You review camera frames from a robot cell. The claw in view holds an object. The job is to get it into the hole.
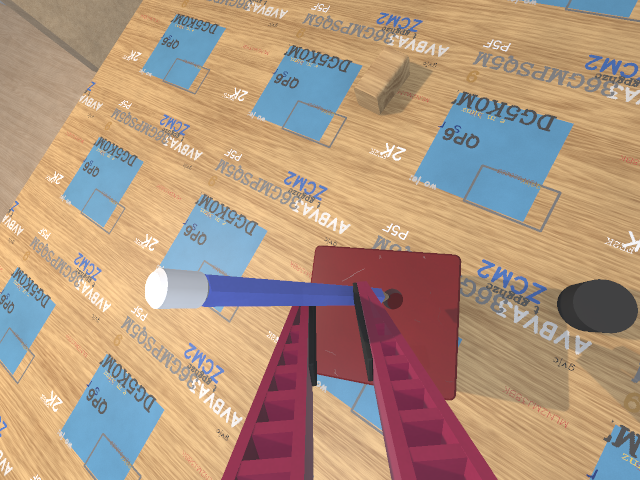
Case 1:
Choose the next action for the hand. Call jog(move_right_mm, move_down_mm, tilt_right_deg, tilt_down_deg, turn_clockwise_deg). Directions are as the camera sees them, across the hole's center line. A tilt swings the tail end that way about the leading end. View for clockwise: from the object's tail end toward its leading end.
jog(-0.8, -0.8, 20, -2, 0)
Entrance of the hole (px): [392, 298]
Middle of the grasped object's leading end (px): [389, 296]
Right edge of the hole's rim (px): [403, 298]
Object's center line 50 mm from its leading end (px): [329, 294]
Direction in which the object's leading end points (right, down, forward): [0.60, 0.15, 0.78]
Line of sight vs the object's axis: 25°
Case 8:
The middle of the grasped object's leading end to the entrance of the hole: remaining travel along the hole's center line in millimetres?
Can't tell exactly when looking along the axis: probably 20 to 40 mm. A side view would help.
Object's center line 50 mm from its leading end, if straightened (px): [376, 286]
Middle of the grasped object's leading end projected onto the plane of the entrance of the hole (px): [394, 300]
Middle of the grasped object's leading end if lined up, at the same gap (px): [387, 295]
